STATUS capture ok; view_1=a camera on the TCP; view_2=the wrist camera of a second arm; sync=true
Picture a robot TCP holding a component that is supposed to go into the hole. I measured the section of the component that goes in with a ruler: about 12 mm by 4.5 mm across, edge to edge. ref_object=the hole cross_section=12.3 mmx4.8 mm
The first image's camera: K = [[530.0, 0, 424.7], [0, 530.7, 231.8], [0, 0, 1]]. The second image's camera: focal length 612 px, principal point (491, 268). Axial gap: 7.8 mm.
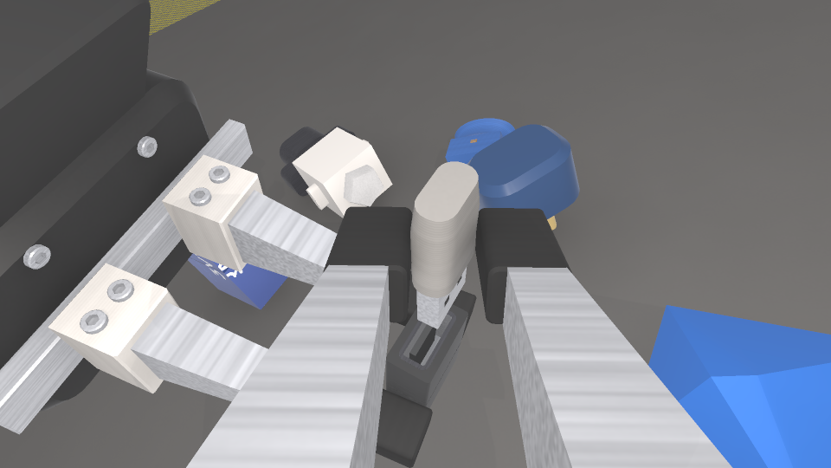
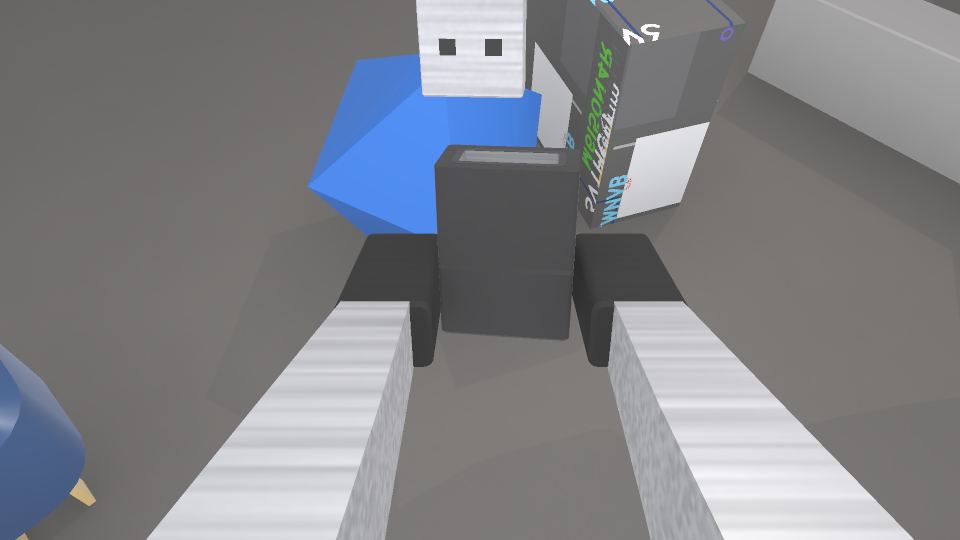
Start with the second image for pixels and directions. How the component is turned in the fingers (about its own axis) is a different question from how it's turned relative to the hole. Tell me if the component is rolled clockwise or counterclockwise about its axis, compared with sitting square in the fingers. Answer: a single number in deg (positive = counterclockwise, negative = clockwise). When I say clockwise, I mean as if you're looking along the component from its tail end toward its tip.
-27
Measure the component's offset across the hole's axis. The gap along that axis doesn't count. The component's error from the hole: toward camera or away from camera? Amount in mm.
Away from camera, 0.6 mm.
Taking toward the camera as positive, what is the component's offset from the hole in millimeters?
-0.6 mm
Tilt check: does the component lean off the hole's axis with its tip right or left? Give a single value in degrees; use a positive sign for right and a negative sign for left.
1
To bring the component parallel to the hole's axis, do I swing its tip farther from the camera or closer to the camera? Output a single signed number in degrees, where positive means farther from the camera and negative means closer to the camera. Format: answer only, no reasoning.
-4
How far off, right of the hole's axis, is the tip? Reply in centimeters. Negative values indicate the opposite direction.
-0.44
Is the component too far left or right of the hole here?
left
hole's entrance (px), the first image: (428, 335)
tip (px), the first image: (441, 300)
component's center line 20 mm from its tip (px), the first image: (444, 238)
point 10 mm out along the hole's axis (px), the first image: (431, 312)
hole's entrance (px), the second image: (509, 157)
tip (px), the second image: (474, 92)
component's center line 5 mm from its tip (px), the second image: (473, 49)
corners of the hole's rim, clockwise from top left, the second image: (464, 150), (559, 153), (558, 164), (458, 161)
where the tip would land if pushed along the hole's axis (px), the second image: (475, 155)
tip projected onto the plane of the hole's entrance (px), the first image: (438, 318)
